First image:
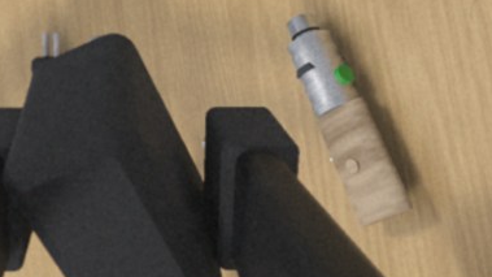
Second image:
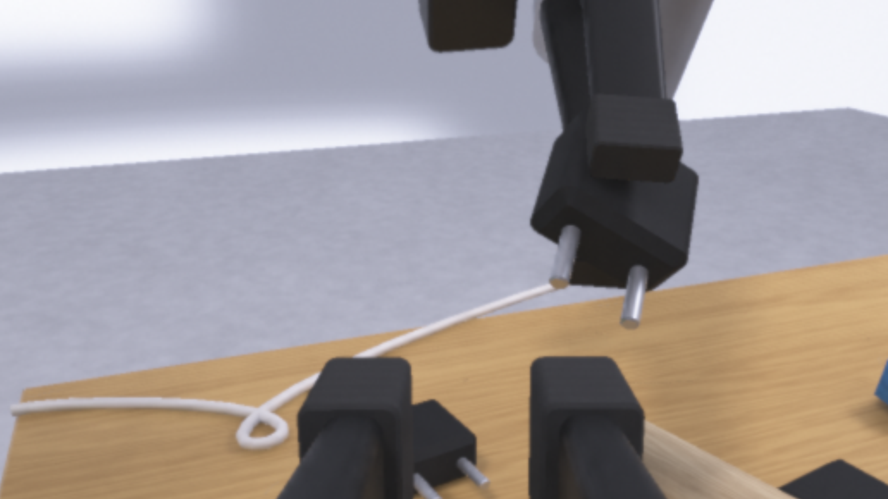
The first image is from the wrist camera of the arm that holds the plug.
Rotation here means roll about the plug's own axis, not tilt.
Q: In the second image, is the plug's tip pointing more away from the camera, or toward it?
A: Toward

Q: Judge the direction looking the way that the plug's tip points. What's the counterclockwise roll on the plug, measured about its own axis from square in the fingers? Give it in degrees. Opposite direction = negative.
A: 25
